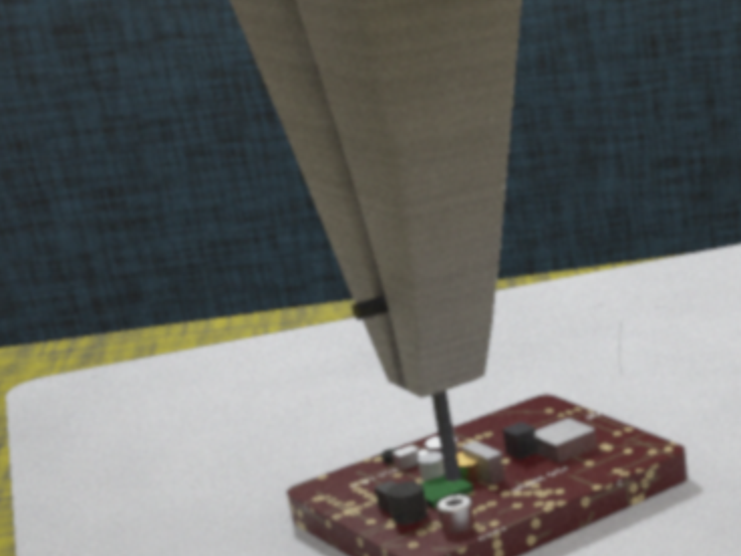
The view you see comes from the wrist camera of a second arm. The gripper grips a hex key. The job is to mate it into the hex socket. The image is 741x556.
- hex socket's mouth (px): [454, 502]
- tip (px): [453, 479]
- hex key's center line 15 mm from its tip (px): [441, 410]
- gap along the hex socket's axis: 5.7 mm
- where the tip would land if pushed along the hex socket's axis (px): [458, 504]
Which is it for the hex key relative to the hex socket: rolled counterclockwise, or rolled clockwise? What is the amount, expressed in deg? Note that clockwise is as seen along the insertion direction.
Unclear from this view: somewhere between 48° clockwise and 4° counterclockwise. A closer look or another angle would help.
